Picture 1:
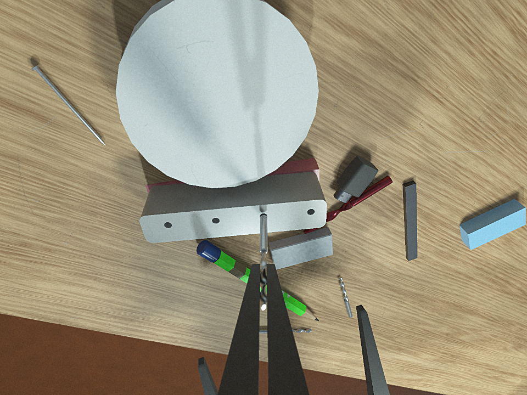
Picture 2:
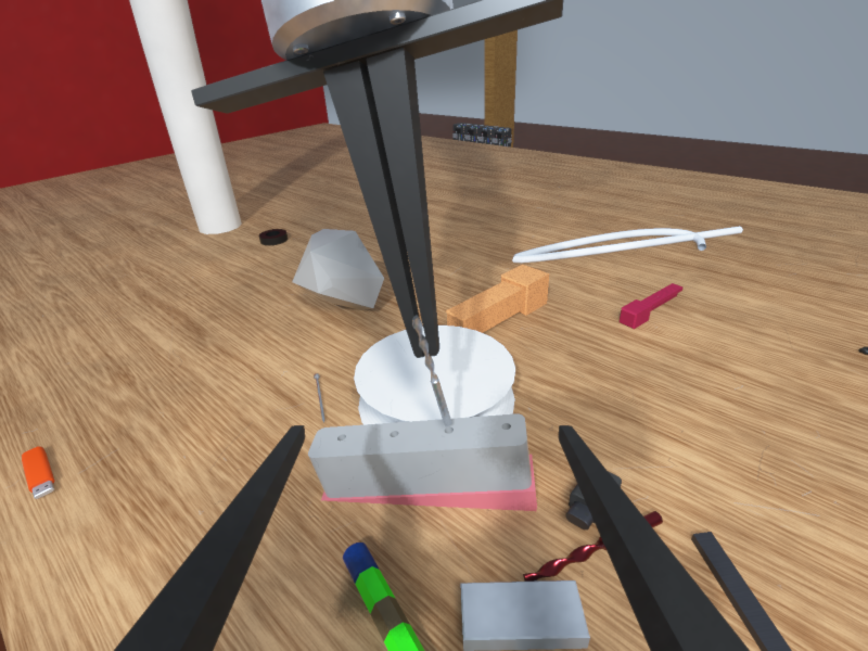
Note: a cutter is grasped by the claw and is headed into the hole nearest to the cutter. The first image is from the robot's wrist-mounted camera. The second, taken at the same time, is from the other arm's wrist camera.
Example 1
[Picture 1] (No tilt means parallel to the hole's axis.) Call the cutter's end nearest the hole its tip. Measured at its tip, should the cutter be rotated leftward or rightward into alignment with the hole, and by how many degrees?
Leftward, 4°
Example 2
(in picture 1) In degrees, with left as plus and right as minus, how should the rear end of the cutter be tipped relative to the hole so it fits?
-4°
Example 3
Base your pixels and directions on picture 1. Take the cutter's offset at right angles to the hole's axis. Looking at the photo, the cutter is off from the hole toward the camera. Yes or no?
Yes
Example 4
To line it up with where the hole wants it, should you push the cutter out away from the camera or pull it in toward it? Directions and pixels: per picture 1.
Push out
